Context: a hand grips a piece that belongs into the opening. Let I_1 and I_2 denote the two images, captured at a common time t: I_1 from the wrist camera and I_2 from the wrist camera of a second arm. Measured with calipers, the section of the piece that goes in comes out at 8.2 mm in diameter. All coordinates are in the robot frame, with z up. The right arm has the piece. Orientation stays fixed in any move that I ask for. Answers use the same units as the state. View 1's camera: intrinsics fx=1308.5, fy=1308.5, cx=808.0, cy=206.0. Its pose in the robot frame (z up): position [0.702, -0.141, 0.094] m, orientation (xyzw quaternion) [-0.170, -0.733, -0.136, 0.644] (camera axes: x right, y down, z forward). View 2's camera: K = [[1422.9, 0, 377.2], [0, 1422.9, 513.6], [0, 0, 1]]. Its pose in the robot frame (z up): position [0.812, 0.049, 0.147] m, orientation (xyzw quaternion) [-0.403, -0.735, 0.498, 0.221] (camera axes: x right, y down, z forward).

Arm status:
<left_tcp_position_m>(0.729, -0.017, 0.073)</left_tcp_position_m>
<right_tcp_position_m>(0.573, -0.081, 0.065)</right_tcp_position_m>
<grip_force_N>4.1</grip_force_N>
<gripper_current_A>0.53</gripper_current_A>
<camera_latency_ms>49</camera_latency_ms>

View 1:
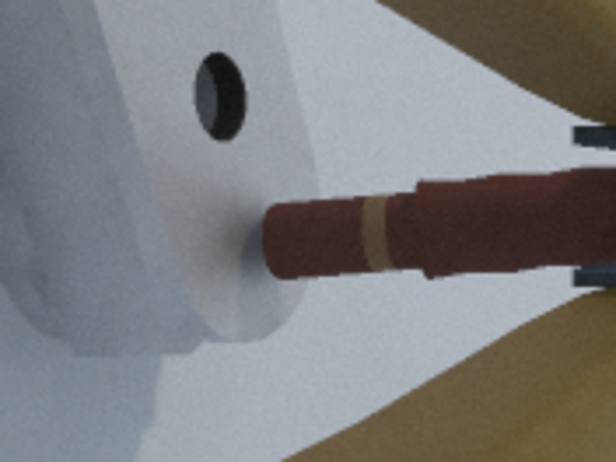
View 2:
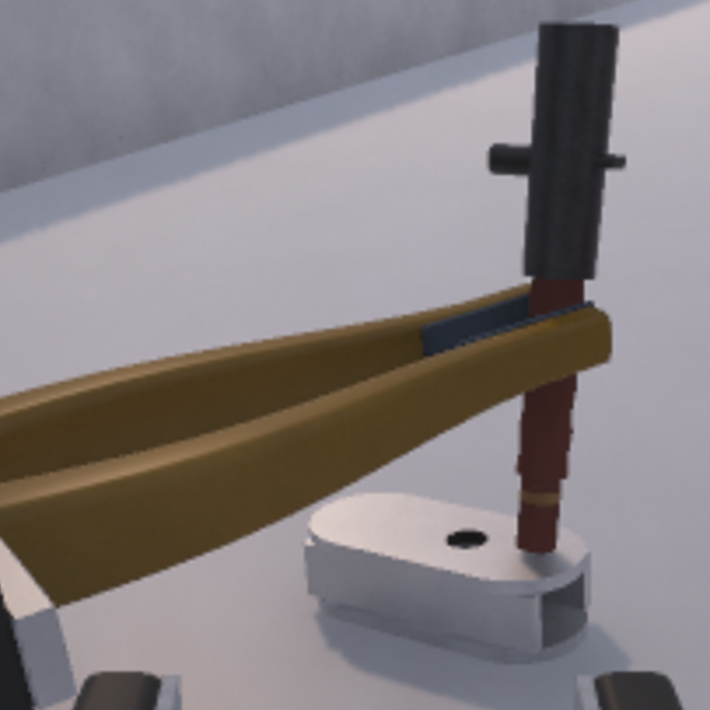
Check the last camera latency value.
49 ms
